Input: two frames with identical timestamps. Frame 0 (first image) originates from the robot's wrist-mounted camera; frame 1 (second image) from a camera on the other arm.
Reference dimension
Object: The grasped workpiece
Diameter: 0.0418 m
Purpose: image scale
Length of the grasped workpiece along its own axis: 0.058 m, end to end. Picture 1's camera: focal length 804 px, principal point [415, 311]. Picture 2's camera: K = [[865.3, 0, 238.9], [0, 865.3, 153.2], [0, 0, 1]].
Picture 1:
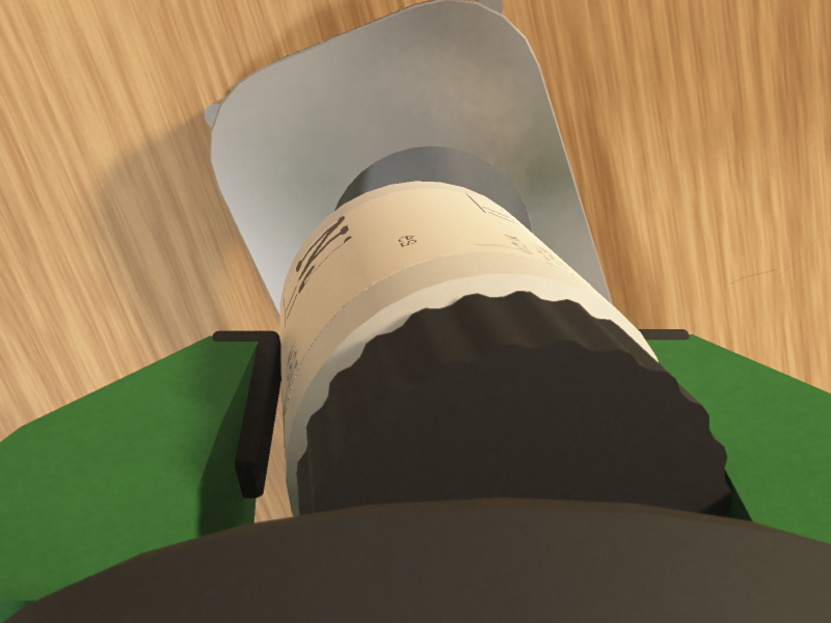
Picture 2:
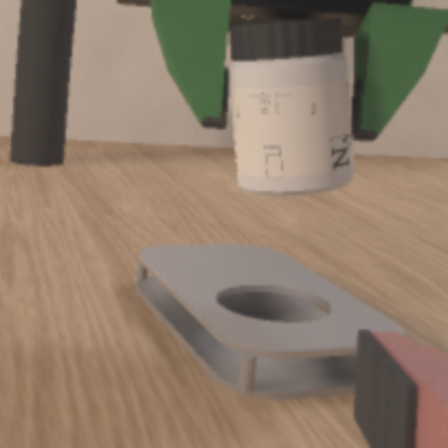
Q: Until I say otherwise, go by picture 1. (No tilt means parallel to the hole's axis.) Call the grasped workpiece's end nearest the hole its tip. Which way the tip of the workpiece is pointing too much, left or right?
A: It points too much to the left.

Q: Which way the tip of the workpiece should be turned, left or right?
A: It should be turned to the right.

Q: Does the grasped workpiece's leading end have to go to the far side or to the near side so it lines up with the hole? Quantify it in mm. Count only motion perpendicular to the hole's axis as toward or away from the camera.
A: 5 mm to the far side

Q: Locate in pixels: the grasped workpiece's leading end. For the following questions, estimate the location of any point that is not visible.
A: [414, 310]

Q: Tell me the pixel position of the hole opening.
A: [430, 249]

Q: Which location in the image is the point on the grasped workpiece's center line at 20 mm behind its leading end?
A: [440, 364]

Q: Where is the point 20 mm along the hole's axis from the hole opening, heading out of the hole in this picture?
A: [432, 281]

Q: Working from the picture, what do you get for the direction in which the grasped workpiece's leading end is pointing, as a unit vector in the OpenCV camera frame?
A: [-0.17, -0.36, 0.92]

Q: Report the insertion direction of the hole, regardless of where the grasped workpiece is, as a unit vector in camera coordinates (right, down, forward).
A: [0.00, -0.37, 0.93]

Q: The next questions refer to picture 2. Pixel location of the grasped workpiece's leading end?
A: [296, 184]

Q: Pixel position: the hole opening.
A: [273, 302]

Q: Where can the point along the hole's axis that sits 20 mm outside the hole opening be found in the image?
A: [279, 250]

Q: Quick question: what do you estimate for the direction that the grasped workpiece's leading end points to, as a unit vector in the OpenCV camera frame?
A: [0.08, 0.99, 0.15]

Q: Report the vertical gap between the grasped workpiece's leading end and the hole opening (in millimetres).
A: 46

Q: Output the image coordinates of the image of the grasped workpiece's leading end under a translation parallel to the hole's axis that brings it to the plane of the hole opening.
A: [284, 307]

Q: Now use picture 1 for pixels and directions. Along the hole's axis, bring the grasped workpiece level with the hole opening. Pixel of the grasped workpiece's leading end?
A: [414, 229]

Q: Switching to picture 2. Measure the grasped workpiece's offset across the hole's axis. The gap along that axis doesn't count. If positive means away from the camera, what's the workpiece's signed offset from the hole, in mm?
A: -4 mm

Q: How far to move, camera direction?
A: 4 mm away from the camera.
